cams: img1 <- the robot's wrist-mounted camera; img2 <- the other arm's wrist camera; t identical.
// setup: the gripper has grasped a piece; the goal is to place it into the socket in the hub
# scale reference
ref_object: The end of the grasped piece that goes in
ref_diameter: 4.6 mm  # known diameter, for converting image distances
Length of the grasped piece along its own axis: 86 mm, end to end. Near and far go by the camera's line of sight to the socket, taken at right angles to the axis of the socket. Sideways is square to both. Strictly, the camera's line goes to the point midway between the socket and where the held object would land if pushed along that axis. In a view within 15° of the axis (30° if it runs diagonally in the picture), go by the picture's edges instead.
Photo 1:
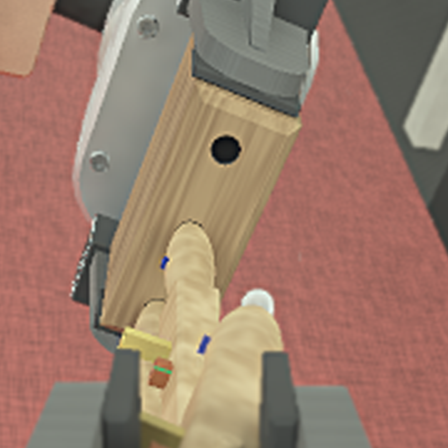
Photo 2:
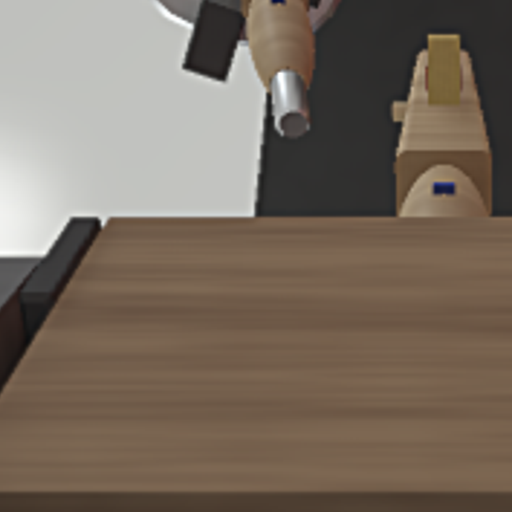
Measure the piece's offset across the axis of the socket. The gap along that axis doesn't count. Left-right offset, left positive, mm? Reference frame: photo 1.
-3.2 mm
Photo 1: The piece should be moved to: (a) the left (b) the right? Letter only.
a
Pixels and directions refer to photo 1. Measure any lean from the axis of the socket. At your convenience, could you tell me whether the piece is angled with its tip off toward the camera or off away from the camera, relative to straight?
Away
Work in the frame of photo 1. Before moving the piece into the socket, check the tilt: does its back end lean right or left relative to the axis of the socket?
Left
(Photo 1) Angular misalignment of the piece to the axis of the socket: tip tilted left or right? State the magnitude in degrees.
6° right
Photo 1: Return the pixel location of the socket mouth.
(225, 150)
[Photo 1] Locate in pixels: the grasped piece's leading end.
(258, 304)
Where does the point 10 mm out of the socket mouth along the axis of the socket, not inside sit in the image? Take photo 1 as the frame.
(227, 169)
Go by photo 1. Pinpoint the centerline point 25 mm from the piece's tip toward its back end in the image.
(243, 356)
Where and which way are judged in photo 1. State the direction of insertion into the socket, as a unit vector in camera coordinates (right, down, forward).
[0.01, -0.61, 0.80]
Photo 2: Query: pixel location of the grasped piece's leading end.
(293, 124)
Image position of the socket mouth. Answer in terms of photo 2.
(232, 313)
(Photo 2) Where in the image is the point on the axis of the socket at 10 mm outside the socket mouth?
(247, 265)
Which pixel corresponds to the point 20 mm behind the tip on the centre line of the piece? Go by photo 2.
(283, 54)
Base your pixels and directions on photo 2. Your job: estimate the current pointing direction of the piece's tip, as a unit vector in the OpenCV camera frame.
[0.16, 0.64, -0.75]
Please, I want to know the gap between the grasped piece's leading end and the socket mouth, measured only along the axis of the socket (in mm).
61.7
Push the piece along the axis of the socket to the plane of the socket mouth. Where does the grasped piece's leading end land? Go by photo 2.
(220, 343)
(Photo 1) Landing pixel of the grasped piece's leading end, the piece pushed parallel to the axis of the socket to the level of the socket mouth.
(242, 149)
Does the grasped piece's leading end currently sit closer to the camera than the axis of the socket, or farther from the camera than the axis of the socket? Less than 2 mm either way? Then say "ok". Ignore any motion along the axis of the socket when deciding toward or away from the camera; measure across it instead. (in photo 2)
Farther
